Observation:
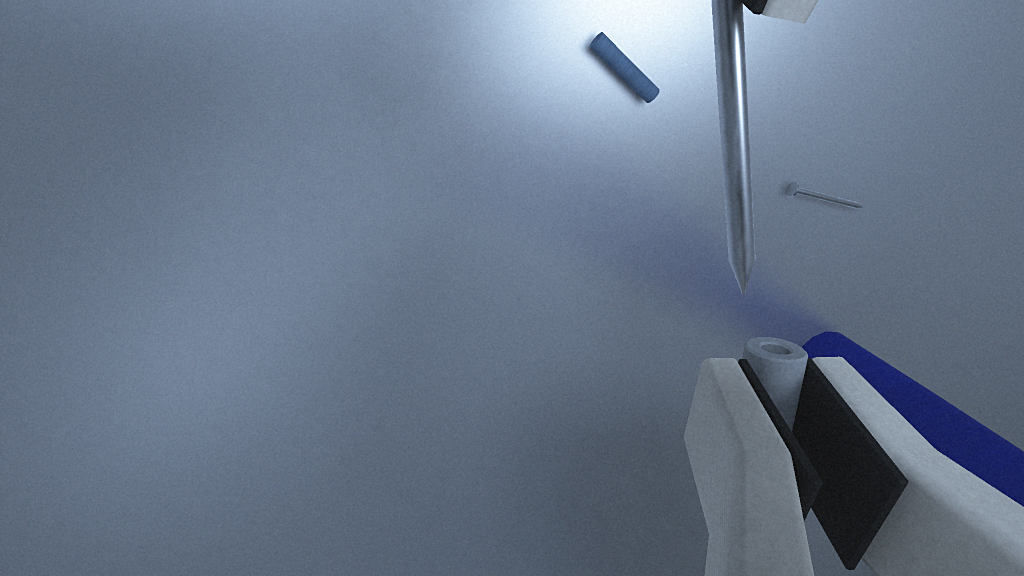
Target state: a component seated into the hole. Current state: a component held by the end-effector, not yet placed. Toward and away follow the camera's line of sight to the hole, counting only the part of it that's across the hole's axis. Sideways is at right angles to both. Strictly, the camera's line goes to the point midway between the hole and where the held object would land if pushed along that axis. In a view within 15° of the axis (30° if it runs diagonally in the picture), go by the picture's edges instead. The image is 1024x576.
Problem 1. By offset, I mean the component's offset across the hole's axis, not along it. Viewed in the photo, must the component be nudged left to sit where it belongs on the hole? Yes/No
No

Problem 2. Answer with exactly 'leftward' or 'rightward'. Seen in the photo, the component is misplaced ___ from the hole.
leftward

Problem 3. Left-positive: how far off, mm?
6.5 mm

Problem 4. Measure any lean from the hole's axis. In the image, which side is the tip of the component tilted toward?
Right

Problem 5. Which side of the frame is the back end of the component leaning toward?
Left
